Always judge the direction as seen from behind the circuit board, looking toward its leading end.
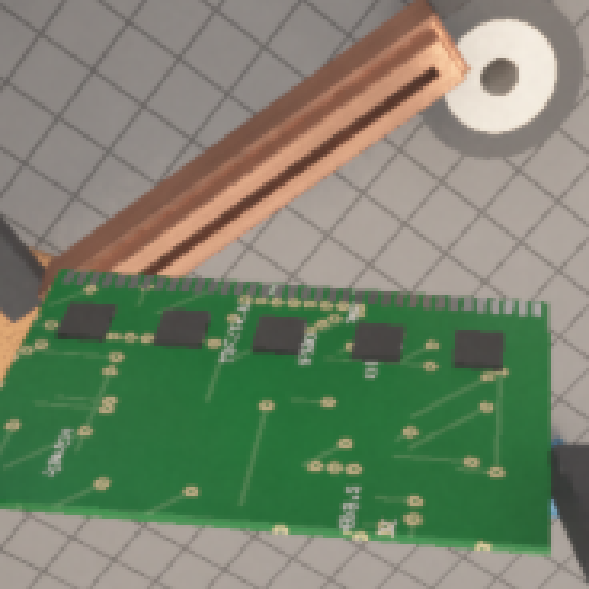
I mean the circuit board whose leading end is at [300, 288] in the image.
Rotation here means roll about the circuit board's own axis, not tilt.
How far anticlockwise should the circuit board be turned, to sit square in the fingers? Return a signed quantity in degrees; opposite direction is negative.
-2
